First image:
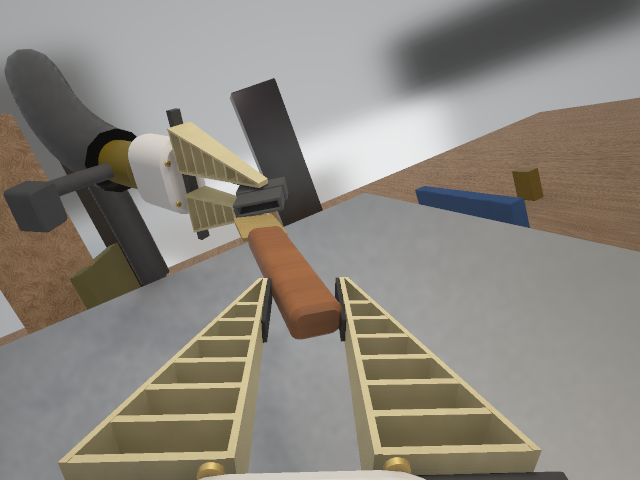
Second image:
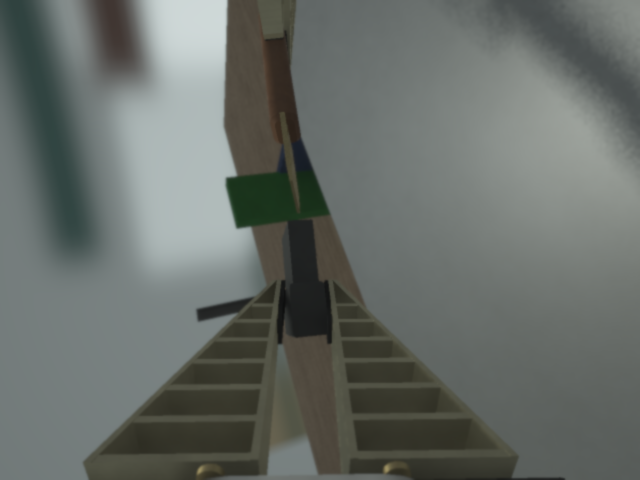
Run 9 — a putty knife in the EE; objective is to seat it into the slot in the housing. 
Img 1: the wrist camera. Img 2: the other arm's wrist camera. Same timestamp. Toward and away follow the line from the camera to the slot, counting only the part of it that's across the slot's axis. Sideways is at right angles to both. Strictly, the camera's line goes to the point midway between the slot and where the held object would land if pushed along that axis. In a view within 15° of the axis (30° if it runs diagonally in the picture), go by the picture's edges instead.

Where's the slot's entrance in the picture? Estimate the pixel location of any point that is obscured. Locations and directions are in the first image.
(257,208)
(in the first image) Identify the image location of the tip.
(252,216)
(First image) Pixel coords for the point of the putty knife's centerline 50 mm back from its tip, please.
(271,246)
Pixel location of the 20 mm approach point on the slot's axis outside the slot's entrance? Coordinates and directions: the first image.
(254,219)
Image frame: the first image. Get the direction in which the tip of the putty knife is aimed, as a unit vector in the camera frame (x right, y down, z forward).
[-0.32, -0.34, 0.88]
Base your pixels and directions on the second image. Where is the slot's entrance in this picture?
(295,229)
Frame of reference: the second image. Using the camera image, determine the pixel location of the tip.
(295,197)
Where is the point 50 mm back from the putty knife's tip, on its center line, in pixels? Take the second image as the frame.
(283,110)
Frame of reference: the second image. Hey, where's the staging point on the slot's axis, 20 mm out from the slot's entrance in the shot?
(291,182)
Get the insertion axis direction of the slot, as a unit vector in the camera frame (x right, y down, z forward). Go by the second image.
[0.10, 0.97, -0.21]
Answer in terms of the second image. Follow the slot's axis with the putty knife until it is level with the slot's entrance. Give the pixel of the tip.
(297,228)
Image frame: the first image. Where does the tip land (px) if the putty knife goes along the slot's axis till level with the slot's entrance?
(255,209)
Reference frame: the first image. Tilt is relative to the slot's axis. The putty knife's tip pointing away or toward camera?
away
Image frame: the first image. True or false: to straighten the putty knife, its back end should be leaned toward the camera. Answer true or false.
false
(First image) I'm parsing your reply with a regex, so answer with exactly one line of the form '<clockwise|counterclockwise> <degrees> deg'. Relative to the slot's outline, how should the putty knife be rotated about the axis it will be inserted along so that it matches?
counterclockwise 12 deg
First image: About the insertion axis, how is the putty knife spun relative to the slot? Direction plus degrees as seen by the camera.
CW 12°
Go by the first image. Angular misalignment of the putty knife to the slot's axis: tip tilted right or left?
Left
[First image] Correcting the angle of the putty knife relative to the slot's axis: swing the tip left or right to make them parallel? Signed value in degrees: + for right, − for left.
15
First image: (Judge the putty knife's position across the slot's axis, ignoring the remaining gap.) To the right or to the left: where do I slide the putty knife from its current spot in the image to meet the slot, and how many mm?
To the right, 1.3 mm
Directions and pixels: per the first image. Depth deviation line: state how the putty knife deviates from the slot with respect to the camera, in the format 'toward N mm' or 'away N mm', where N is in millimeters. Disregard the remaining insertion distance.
away 1.5 mm
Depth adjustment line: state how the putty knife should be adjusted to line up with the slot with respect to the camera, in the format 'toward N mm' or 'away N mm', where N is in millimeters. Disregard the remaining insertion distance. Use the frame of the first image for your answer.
toward 1.5 mm
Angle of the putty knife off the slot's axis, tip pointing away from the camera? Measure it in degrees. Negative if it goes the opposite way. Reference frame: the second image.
-17
